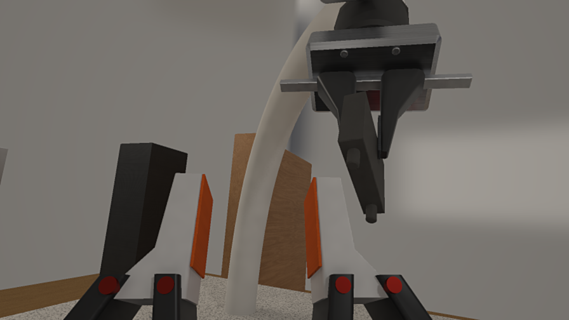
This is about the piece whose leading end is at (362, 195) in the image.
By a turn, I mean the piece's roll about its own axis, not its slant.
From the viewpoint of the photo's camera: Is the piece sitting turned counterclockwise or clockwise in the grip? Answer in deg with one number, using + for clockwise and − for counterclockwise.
-13
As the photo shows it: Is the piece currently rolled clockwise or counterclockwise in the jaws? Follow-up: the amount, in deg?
13° counterclockwise
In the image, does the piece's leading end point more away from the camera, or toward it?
Toward
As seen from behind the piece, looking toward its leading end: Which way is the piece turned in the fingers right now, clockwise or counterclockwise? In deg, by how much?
13° clockwise
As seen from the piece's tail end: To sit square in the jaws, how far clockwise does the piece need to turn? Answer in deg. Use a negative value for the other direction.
-13
